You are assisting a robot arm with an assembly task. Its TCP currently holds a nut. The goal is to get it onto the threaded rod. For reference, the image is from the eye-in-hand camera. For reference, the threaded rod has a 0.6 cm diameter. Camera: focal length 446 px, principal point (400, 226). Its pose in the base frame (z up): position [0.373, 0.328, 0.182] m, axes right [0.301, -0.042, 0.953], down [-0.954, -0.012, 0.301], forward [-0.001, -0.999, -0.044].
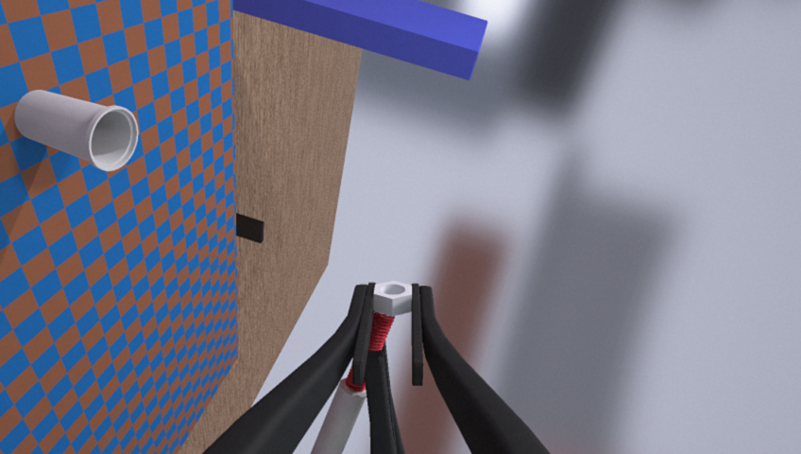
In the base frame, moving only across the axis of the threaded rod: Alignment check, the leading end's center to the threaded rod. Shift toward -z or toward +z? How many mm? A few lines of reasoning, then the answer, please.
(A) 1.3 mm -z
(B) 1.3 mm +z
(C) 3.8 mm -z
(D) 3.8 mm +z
Move to the right ≈ -1.3 mm, along [-0.09, 0.01, 1.00]
Move away from the viewer ≈ 1.6 mm, along [0.16, -0.99, 0.02]
z: -1.3 × 1.0 + 1.6 × 0.02 = -1.3 mm
Answer: A

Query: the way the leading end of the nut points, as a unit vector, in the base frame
[-0.92, -0.30, 0.26]

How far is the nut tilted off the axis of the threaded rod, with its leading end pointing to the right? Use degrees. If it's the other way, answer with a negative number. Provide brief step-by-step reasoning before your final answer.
Leading end at (392, 307)
10 mm back along its center line: (393, 271)
If it were straight, that would be at (407, 273)
The difference has a component of 13.3 px to the left
At about 3.89 px/mm, that's 13.3 / 3.89 = 3.4 mm
Its tail end leans asin(3.4 / 10) = 20° that way, so its leading end points to the right
Answer: +20

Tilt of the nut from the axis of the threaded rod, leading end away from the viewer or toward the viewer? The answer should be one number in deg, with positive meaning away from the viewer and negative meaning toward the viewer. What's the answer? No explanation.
+10

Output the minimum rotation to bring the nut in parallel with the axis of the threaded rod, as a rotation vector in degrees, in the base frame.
[4, -20, -9]

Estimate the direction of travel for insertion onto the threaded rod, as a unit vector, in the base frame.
[-0.98, -0.16, -0.09]

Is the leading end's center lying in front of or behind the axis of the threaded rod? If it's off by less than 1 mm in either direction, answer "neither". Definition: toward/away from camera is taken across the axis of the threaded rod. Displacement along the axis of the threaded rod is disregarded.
in front

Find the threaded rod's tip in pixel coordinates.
(385, 312)

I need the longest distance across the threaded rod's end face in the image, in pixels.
22

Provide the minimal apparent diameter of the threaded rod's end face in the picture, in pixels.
8

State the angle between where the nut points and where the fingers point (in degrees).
90

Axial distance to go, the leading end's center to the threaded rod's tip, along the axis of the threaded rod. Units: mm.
2.8 mm

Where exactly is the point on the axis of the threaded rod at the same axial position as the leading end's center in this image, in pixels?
(389, 303)

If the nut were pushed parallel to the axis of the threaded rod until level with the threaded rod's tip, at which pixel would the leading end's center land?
(388, 316)
